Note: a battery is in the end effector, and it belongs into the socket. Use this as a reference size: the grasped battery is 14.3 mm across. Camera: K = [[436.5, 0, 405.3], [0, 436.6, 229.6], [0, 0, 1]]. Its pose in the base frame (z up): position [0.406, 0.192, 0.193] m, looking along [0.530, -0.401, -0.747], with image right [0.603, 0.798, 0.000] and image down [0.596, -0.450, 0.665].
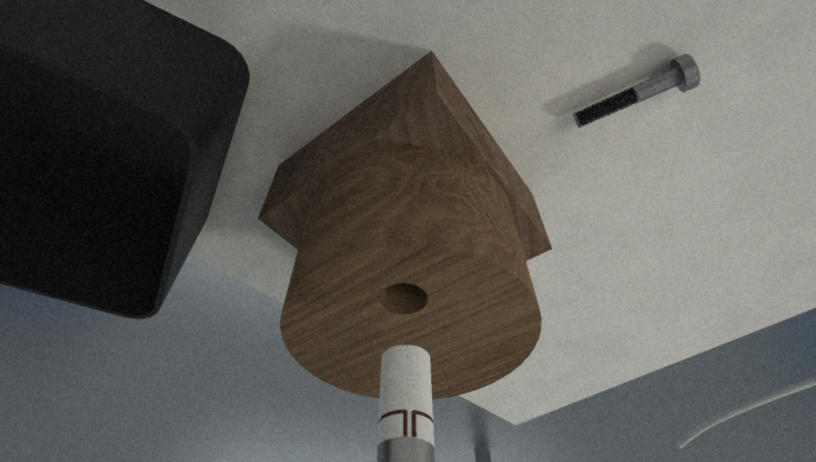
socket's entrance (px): (403, 299)
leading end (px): (405, 357)
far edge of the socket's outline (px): (403, 314)
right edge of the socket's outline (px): (427, 299)
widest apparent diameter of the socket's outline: 49 px
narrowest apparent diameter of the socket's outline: 31 px
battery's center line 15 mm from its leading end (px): (405, 406)
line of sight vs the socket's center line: 51°
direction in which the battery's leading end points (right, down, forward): [0.00, -0.66, 0.75]
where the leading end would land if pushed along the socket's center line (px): (405, 299)
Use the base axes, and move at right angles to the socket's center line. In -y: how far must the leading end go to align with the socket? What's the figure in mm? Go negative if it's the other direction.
0.5
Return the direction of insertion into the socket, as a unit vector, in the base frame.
[0.00, 0.00, -1.00]
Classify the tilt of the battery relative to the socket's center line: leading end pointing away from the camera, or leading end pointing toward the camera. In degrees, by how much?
0°
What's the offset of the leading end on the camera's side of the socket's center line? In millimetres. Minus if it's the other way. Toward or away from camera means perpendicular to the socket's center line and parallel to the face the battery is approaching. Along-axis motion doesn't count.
-0.2
